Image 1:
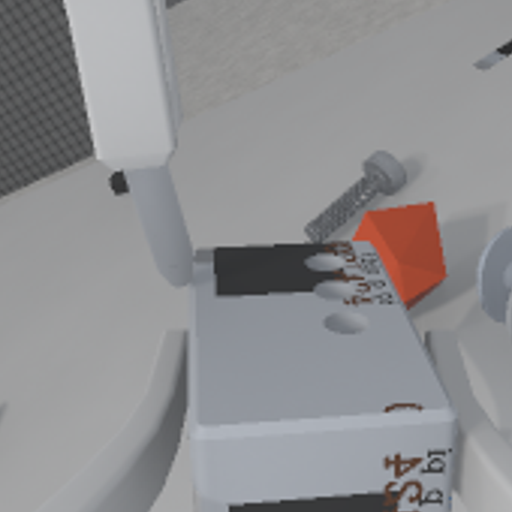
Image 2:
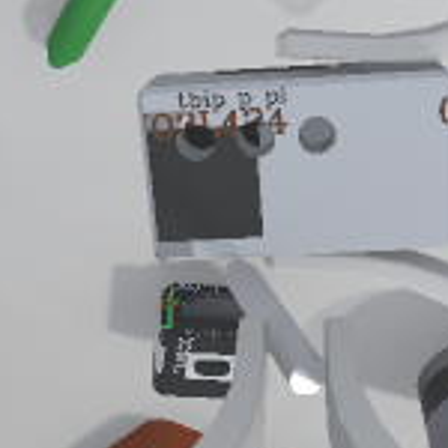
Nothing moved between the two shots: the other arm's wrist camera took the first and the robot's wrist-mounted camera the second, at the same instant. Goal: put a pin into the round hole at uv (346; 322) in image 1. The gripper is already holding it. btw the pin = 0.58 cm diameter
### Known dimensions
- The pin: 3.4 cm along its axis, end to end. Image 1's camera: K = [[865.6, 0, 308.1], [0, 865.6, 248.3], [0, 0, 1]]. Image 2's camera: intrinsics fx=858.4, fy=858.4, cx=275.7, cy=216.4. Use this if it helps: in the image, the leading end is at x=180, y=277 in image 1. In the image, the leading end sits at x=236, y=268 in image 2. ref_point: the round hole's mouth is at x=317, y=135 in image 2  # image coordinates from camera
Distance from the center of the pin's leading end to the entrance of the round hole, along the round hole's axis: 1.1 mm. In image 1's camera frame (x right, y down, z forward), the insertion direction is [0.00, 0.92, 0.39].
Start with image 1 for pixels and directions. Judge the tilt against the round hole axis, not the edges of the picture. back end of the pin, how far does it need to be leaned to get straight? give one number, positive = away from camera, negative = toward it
+21.9°

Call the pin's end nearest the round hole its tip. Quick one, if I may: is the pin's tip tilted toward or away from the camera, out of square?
Away

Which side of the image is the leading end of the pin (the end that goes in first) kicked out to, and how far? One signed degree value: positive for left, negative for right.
-7.6°

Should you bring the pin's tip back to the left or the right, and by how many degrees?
The left, 7.6°

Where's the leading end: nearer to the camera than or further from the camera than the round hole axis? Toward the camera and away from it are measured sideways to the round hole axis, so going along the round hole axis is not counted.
further

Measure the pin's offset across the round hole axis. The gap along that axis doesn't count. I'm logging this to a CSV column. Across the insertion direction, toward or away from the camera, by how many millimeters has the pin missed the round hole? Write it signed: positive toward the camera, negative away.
-14

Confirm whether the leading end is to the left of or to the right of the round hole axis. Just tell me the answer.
left

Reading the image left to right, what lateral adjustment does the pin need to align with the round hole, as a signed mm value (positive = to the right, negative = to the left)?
+23 mm

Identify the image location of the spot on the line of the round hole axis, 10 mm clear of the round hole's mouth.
x=347, y=255

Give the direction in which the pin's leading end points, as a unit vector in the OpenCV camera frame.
[0.11, 0.70, 0.71]

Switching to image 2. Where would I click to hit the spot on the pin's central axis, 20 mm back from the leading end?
x=276, y=327

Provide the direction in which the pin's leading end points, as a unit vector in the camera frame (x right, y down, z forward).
[-0.35, -0.41, 0.85]

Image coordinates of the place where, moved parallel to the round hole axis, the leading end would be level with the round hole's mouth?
x=236, y=265

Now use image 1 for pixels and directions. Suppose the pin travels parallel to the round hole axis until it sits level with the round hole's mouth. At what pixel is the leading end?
x=181, y=284
